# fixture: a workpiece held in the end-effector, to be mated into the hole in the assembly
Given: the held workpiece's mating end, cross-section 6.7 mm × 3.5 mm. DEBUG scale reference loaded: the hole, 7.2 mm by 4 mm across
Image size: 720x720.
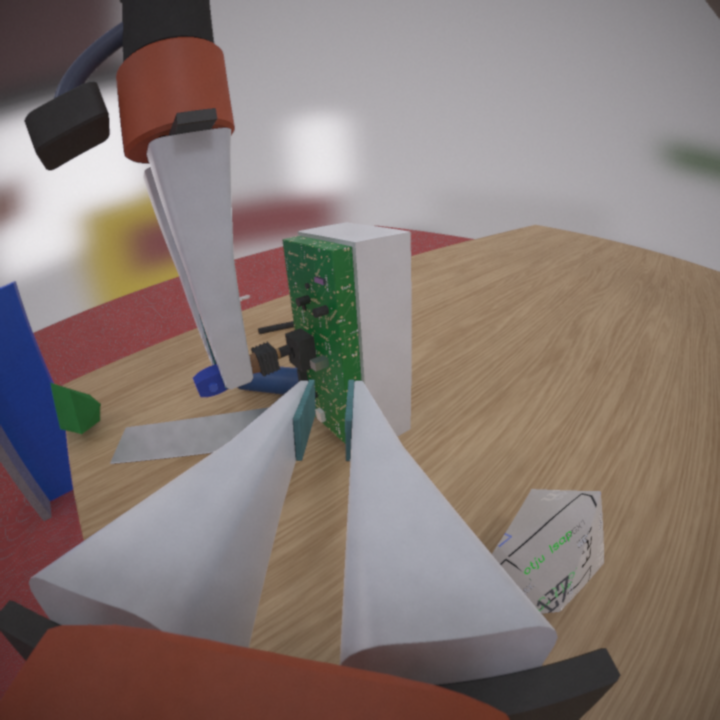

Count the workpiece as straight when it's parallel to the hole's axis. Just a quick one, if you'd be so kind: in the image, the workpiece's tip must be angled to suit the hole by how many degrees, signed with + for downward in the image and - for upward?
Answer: +2°
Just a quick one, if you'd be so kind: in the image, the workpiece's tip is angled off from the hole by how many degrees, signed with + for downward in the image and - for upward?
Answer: -2°
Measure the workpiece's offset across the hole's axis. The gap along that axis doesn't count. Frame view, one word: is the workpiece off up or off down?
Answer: up
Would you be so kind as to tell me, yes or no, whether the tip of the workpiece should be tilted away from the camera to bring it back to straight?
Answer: Yes
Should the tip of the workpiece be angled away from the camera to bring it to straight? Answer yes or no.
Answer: yes
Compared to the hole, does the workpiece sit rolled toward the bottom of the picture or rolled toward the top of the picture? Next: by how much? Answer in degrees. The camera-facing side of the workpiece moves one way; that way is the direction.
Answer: Hard to tell from this view: probably between 6° up and 33° down. I'd look again from closer, or from another side.
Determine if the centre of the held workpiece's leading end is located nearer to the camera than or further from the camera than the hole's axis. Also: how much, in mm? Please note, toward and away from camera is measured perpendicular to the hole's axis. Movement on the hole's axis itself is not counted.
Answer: Further, 2.4 mm
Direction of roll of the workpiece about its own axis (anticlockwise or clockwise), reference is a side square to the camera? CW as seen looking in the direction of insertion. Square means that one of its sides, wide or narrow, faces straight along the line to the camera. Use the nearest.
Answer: Clockwise
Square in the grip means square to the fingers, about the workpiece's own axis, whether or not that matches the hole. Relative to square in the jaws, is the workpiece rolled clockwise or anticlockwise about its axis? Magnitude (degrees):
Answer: Can't tell exactly from this view: somewhere between 34° clockwise and 5° anticlockwise. A closer look or another angle would help.
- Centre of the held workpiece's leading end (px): x=288, y=349
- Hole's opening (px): x=292, y=353
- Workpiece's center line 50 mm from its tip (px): x=205, y=383
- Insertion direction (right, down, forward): [0.80, -0.34, 0.49]
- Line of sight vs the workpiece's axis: 73°
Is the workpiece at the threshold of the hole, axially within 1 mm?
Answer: Yes
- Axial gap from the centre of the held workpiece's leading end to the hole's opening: 0.6 mm
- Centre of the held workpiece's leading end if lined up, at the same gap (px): x=292, y=353
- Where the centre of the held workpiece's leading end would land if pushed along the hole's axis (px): x=289, y=349
